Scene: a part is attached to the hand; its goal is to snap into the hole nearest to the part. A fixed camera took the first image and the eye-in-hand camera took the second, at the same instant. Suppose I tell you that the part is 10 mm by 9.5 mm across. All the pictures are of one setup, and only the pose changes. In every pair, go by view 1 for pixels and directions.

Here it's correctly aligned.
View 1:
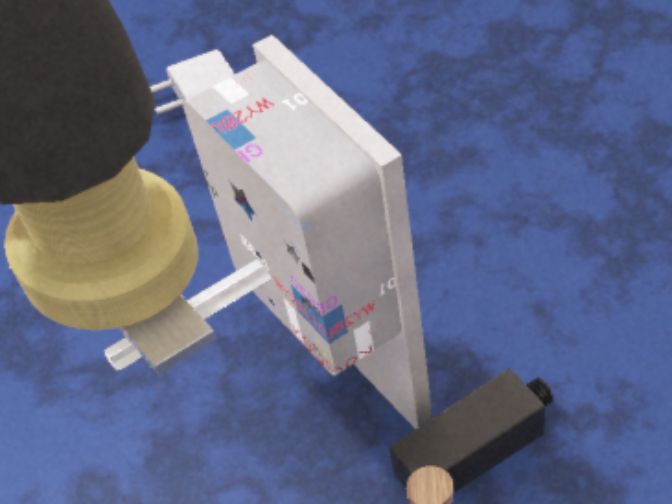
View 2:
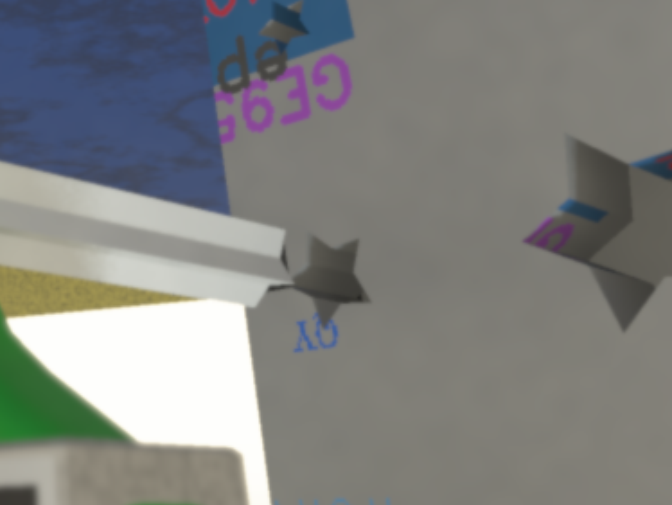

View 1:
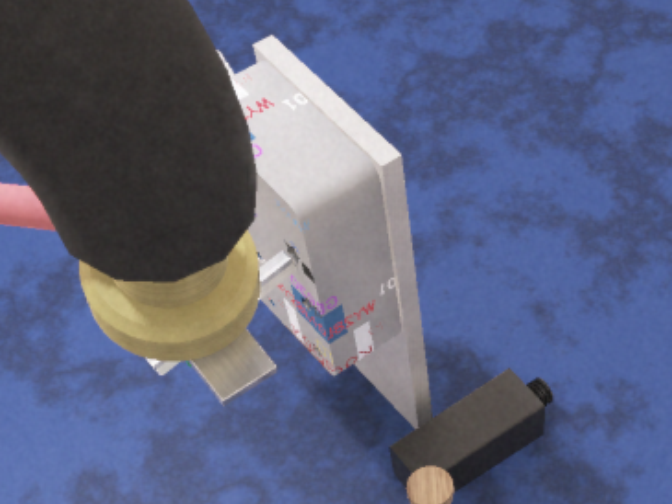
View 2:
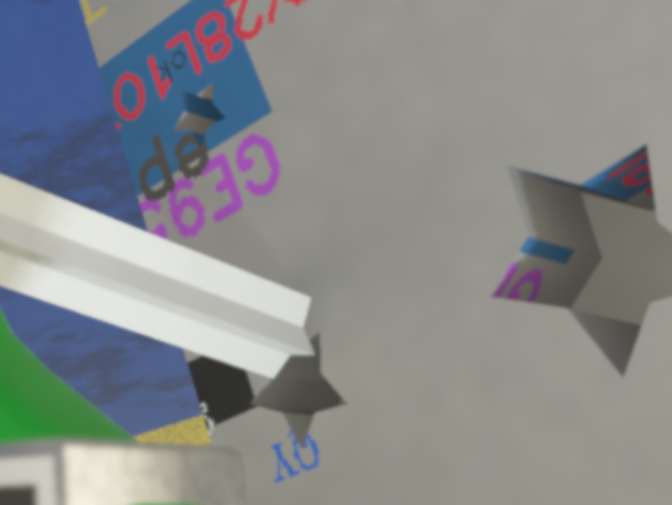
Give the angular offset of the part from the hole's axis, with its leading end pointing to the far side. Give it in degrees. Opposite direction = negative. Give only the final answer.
-6.9

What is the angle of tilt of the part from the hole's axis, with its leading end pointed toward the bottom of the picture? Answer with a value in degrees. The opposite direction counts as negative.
-6.6

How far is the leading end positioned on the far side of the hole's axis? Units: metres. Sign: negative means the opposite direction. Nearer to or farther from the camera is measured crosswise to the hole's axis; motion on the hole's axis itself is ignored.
+0.0051
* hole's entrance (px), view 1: (292, 253)
